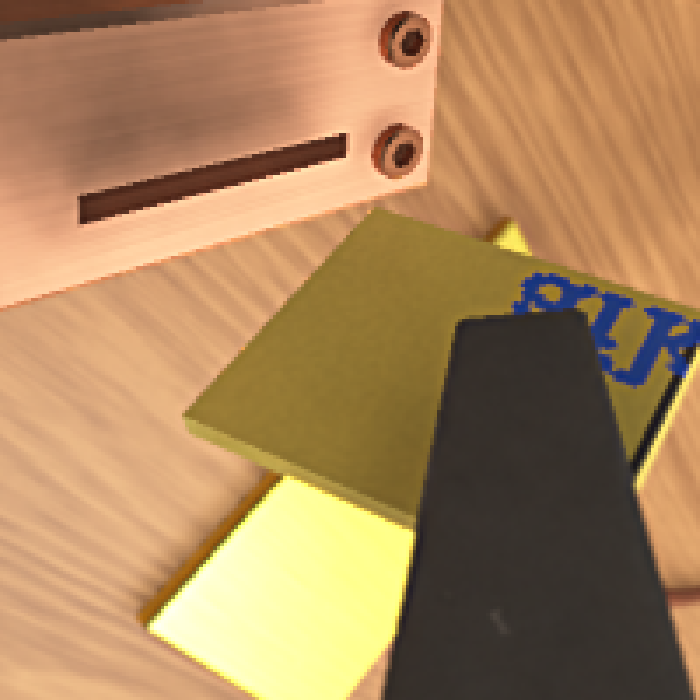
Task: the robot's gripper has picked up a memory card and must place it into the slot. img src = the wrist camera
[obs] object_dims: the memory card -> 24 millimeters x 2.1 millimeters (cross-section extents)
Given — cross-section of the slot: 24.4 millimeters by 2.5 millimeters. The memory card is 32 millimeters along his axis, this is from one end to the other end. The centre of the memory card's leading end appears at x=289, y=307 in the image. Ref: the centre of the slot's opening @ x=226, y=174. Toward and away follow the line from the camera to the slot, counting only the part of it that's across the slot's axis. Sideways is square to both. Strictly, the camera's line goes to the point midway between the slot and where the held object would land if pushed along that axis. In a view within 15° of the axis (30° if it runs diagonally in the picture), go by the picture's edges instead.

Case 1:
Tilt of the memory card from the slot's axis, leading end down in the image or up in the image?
down
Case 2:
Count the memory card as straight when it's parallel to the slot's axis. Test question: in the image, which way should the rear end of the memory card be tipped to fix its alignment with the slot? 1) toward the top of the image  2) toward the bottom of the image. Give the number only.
2
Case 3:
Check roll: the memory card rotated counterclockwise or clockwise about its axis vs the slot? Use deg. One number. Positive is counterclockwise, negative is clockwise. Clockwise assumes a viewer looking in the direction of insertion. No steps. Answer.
19
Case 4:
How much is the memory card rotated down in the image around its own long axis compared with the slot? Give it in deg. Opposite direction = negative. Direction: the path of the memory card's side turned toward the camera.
19
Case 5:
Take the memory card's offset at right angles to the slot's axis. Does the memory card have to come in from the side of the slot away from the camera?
Yes
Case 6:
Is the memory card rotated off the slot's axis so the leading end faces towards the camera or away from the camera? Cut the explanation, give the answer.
towards
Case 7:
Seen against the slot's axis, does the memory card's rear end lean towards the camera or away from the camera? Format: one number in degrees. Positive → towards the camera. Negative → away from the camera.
-12
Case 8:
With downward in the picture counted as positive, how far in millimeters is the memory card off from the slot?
+6 mm
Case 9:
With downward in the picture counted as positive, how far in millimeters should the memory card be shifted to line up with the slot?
-6 mm
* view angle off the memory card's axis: 57 degrees
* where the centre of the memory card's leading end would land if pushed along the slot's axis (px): x=224, y=256
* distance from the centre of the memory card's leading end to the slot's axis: 0.008 m
